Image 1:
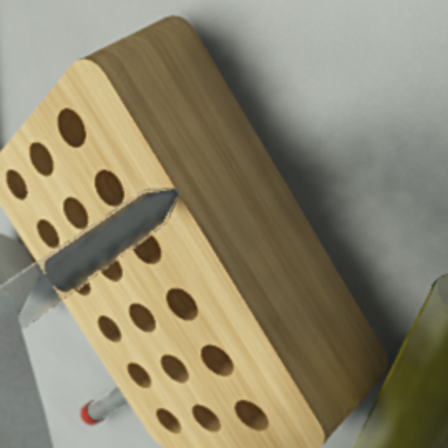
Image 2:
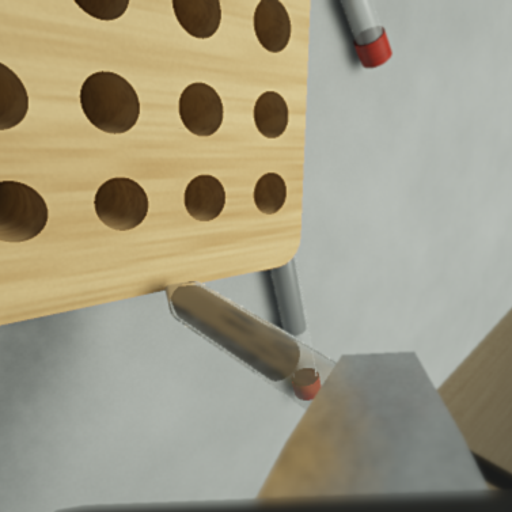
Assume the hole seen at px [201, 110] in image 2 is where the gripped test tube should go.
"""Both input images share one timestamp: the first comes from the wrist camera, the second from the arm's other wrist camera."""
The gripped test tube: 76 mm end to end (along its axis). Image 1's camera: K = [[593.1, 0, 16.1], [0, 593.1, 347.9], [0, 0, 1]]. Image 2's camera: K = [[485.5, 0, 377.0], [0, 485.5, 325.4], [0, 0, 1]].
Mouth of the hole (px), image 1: (75, 213)
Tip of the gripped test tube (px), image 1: (175, 192)
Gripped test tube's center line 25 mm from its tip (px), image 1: (109, 238)
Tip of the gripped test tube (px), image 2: (169, 289)
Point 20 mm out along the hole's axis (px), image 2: (257, 119)
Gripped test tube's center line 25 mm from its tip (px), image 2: (230, 327)
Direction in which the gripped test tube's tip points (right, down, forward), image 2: [-0.75, -0.37, 0.55]
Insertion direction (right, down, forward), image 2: [-0.76, -0.34, 0.56]
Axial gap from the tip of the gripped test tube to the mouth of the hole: 0.2 mm
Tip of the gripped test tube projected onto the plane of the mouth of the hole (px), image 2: (169, 288)
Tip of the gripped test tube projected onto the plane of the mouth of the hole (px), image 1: (176, 191)

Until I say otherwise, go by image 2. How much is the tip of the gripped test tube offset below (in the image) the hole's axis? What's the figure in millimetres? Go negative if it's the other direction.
41.0

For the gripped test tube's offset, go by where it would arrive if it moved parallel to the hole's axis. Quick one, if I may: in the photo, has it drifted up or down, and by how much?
Down, 41.0 mm

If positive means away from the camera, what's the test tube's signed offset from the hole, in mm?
+5.8 mm

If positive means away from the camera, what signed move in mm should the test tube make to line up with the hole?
-5.8 mm

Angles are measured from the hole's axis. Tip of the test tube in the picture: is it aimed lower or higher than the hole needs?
higher

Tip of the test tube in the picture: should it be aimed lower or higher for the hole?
lower

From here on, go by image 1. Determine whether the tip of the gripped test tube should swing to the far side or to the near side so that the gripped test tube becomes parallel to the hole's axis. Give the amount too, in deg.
2° to the near side
